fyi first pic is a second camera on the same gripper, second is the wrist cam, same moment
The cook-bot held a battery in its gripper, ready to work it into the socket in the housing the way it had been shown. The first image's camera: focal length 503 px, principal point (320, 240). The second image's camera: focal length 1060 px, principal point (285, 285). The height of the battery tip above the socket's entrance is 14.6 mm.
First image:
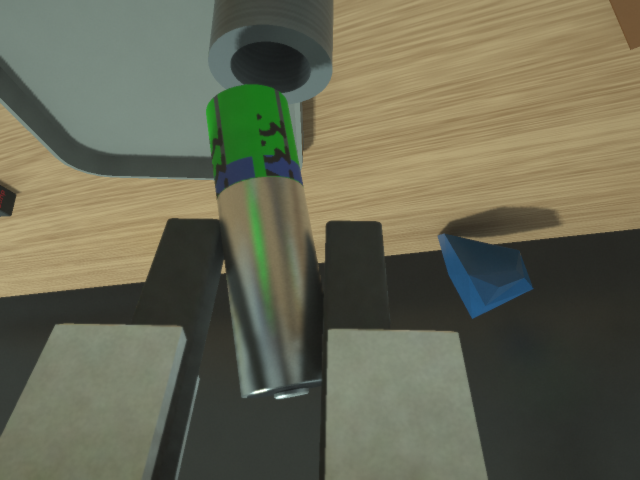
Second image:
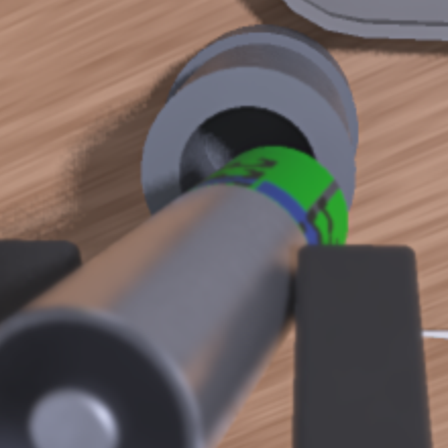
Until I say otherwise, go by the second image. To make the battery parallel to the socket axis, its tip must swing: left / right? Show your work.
Tip at (276, 218)
50 mm back along its center line: (159, 342)
If it were straight, that would be at (260, 345)
The difference has a component of 102.4 px left
At about 10.09 px/mm, that's 102.4 / 10.09 = 10.1 mm
Its tail end leans asin(10.1 / 50) = 12° that way, so its tip points right
Answer: Left

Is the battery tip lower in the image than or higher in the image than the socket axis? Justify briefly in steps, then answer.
Tip at (276, 218), socket at (248, 176)
Gap along the axis ≈ 14.6 mm
Pushed straight in, it lands at (279, 195)
Its miss has a component of 19.1 px toward the bottom of the picture
Scale that way ≈ 6.29 px/mm
Offset = 19.1 / 6.29 = 3.0 mm
Answer: Lower

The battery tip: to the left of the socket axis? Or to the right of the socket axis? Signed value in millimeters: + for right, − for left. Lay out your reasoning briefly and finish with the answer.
Tip at (276, 218), socket at (248, 176)
Gap along the axis ≈ 14.6 mm
Pushed straight in, it lands at (279, 195)
Its miss has a component of 31.1 px right
Scale that way ≈ 6.41 px/mm
Offset = 31.1 / 6.41 = 4.9 mm
Answer: 4.9
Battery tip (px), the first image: (247, 109)
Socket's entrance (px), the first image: (270, 69)
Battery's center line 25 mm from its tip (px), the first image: (261, 197)
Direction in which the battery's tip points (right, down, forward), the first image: [-0.18, -0.93, 0.33]
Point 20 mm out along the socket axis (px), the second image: (240, 206)
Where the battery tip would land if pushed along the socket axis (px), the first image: (251, 62)

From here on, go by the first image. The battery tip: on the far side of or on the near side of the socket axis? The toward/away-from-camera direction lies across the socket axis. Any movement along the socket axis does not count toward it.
Near side
